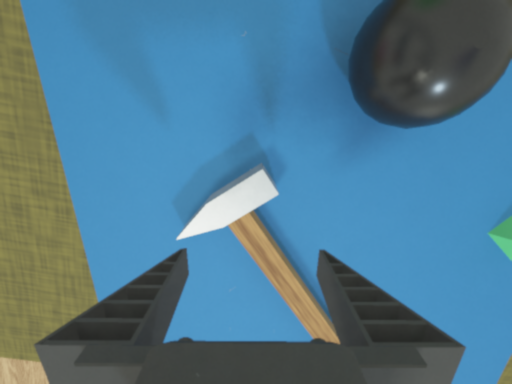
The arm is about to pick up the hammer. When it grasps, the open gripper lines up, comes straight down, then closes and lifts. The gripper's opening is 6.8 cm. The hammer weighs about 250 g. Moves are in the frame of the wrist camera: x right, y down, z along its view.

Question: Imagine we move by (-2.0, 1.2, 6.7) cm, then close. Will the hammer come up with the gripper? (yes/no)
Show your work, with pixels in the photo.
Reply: Open fingertips: (187, 251) and (271, 252)
Their height above the table: 0.8 cm
Way in: a finger hits the hammer at (271, 266).
Answer: no

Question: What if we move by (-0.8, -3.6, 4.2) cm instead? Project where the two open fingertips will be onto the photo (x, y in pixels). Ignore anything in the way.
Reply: (193, 191) and (290, 193)

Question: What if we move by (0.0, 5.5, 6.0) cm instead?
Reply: (210, 309) and (297, 310)

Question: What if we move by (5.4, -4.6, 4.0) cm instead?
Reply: (282, 177) and (380, 178)

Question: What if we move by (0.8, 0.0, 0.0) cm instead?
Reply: (203, 261) and (332, 262)

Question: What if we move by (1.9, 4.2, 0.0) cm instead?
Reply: (224, 342) and (354, 342)

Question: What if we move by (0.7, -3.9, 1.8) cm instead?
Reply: (208, 188) and (321, 189)
